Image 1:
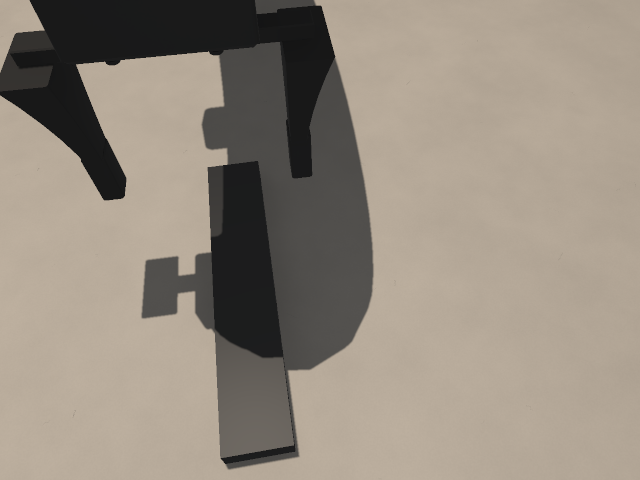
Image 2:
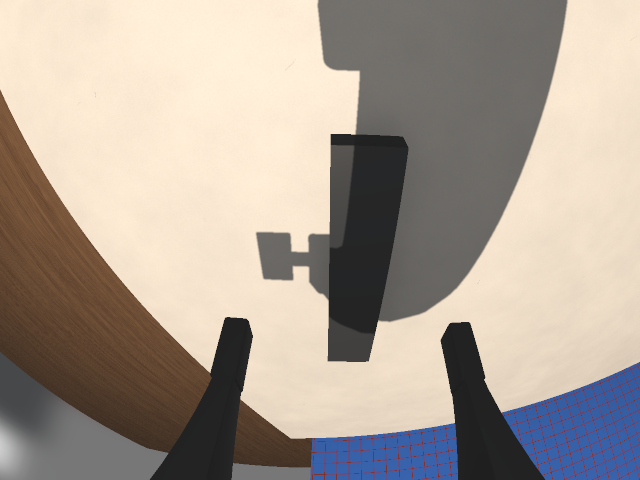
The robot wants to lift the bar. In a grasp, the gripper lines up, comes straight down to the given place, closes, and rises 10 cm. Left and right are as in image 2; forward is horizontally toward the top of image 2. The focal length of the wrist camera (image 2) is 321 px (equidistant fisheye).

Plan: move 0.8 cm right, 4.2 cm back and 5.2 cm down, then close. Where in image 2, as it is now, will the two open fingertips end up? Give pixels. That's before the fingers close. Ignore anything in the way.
[290, 296] and [419, 298]

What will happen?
It's held firmly, and lifts cleanly.

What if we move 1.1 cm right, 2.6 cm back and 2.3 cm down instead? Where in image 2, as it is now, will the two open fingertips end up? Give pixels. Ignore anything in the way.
[288, 320] and [439, 321]

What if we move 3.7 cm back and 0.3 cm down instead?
[264, 364] and [421, 367]

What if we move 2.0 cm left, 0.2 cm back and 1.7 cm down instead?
[215, 296] and [390, 303]

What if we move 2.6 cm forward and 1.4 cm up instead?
[230, 319] and [474, 323]
